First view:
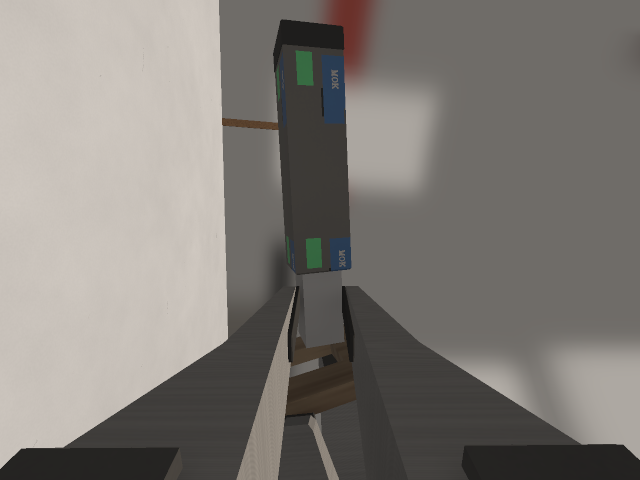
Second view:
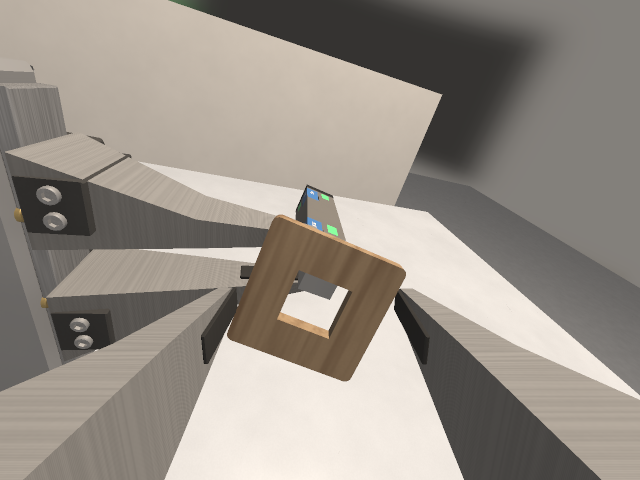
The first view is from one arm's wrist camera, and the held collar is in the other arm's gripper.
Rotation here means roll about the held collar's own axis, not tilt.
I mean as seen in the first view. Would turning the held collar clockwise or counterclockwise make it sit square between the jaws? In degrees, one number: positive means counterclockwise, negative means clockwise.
-23

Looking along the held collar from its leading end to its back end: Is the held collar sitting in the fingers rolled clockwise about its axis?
no

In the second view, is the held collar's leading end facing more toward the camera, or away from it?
away

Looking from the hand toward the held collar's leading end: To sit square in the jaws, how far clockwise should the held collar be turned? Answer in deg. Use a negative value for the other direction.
-23
